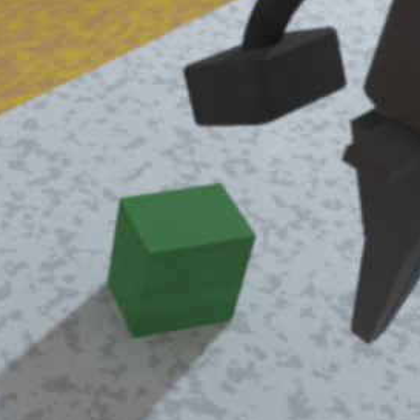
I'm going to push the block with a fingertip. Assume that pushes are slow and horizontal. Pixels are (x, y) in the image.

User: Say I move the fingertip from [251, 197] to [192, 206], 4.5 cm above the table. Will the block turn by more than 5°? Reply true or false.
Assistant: true
